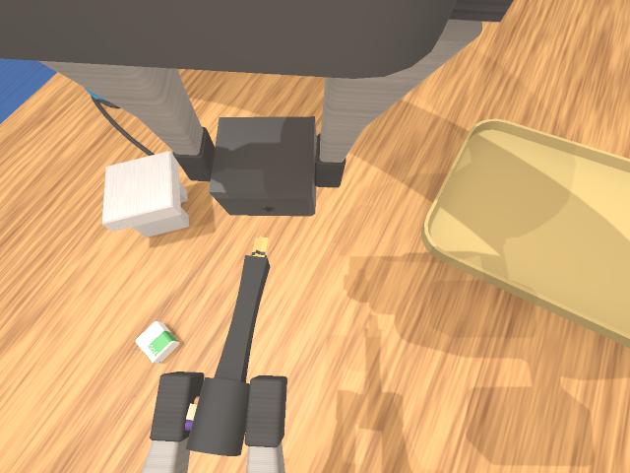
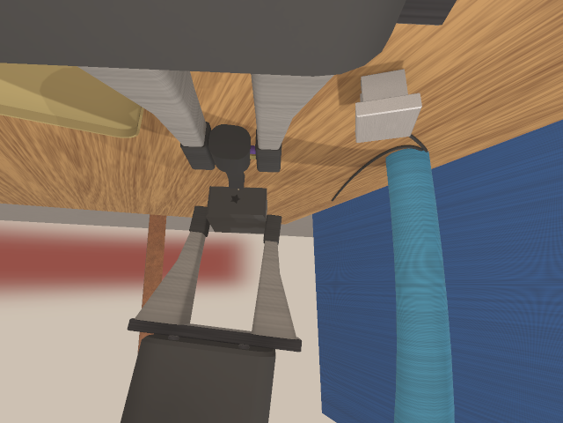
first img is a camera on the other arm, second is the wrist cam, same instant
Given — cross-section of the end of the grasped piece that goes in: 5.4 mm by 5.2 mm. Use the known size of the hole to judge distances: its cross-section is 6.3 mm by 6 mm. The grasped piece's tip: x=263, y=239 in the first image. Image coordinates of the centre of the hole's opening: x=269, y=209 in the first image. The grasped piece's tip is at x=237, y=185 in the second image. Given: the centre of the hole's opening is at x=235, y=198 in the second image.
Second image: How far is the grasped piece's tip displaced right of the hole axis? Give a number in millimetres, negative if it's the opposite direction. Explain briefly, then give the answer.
Leading end at x=237, y=185, hole at x=235, y=198
Gap along the axis ≈ 10.4 mm
Pushed straight in, it lands at x=239, y=193
Its miss has a component of 5.4 px right
Scale that way ≈ 1.68 px/mm
Offset = 5.4 / 1.68 = 3.2 mm
Answer: 3.2
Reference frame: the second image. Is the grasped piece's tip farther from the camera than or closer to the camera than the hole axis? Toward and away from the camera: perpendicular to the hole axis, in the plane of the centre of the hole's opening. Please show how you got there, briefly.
The second image: leading end at x=237, y=185, hole at x=235, y=198
The first image: leading end at x=263, y=239, hole at x=269, y=209
Let g be the gap along the axis, d the offset away from the second image's camera, and s the offset to the right in the second image
s ≈ 3.2 mm
In the second image it looks 6.9 mm out along the axis: 0.42 g + 0.91 d - 0.02 s = 6.9
In the first image it looks 11.2 mm out along the axis: 0.94 g + 0.3 d + 0.17 s = 11.2
Solving: g = 10.4 mm, d = 2.8 mm
Answer: Farther
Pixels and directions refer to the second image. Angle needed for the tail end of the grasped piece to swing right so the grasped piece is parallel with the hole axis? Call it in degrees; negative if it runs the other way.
0
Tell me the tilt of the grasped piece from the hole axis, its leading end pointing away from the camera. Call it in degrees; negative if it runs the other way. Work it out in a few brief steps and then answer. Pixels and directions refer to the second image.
If it were straight, the grasped piece would be seen about 27° from end-on
It's seen about 13° from end-on
Its tail end leans 27 - 13 = 14° closer to the camera, so its leading end points farther from the camera
Answer: 14
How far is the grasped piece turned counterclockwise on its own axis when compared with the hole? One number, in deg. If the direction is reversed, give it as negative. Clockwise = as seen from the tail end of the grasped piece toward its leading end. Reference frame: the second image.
-2
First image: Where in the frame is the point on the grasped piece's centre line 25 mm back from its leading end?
x=247, y=304
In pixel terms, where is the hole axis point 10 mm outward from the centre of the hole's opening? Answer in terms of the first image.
x=267, y=235
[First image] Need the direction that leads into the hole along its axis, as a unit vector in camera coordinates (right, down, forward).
[0.03, -0.96, 0.28]
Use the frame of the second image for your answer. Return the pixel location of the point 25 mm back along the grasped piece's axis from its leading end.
x=235, y=173
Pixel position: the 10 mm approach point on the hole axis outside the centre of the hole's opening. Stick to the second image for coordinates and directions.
x=233, y=191
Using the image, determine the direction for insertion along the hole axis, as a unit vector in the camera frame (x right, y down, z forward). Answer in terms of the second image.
[-0.03, 0.38, 0.93]
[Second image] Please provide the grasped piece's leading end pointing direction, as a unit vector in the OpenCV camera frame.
[-0.11, 0.15, 0.98]
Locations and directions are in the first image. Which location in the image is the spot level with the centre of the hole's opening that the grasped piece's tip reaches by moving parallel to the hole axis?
x=265, y=212
